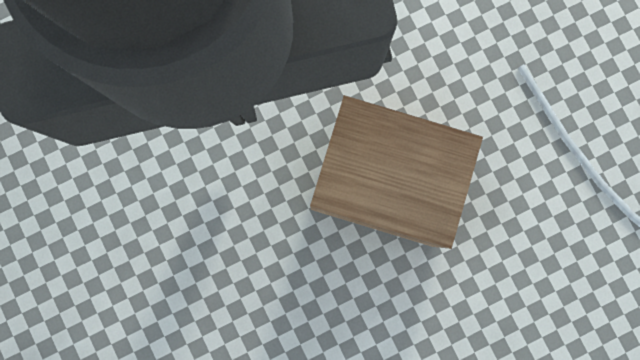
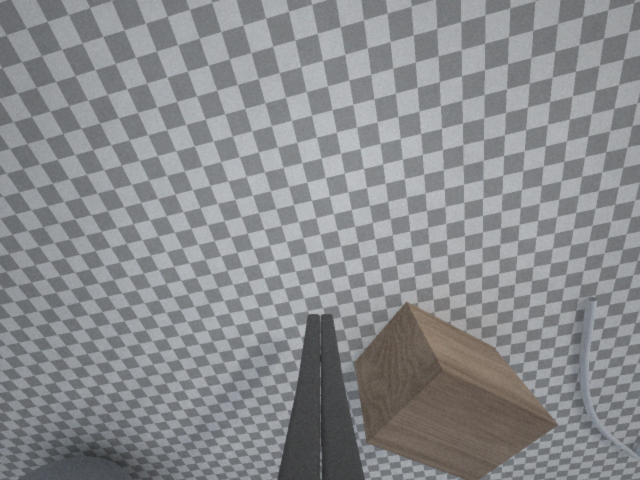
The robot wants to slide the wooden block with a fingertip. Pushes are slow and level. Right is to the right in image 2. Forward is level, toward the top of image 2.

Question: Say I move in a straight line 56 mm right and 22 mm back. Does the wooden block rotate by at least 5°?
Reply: Yes.

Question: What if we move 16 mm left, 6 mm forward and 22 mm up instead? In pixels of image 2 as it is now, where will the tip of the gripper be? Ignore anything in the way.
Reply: (280, 347)

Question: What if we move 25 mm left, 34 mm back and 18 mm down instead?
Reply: (279, 346)
